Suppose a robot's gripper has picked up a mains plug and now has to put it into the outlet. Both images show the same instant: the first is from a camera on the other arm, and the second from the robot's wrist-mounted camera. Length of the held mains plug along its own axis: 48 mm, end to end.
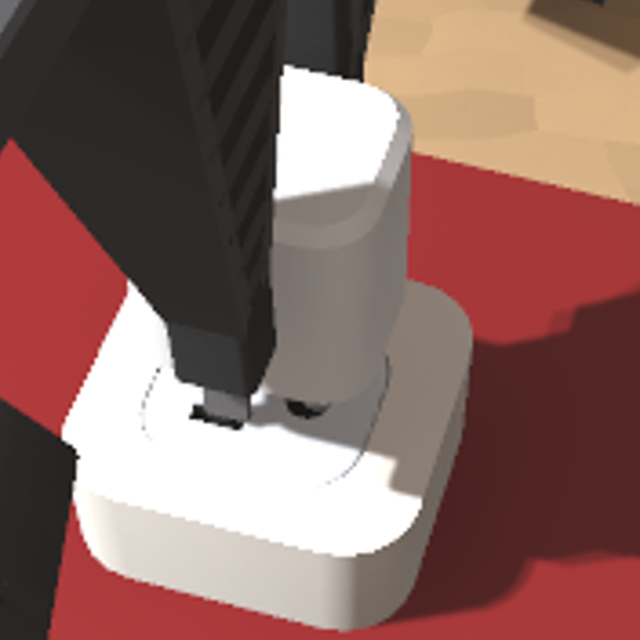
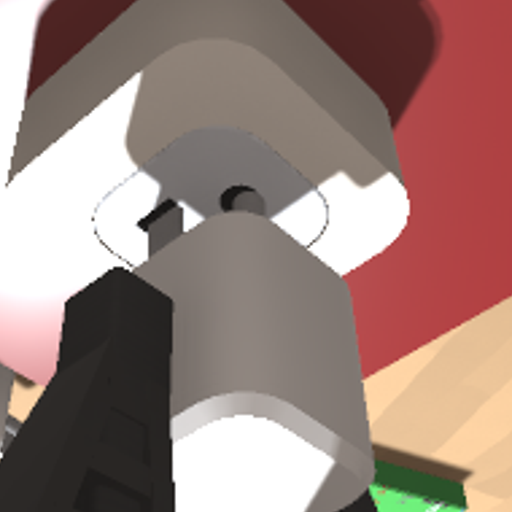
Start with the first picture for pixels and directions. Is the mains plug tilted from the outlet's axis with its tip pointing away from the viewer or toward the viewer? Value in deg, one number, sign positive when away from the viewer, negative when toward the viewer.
0
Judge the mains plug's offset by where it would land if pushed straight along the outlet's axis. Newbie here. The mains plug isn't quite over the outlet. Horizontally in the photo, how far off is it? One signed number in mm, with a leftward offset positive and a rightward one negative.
-2 mm
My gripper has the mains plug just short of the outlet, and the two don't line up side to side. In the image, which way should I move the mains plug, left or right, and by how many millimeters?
Left, 2 mm
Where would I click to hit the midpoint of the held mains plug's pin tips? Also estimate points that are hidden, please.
[278, 389]
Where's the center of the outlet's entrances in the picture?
[267, 391]
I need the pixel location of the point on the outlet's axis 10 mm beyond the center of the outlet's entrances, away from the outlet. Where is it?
[264, 346]
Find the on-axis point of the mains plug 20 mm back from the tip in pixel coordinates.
[272, 295]
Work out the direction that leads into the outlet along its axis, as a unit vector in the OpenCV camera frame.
[-0.06, 0.53, 0.84]
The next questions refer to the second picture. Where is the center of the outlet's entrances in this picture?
[211, 221]
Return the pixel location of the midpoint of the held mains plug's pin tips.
[220, 221]
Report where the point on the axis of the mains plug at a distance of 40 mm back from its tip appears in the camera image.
[223, 440]
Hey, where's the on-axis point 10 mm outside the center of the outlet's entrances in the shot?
[212, 267]
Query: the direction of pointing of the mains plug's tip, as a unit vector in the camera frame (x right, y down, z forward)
[-0.05, -0.70, 0.71]
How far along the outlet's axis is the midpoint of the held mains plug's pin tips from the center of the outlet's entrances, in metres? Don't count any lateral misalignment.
0.001 m
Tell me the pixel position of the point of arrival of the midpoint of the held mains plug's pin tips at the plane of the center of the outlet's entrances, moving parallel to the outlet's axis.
[220, 215]
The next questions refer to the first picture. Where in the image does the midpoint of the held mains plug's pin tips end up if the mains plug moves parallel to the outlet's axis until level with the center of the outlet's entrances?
[278, 394]
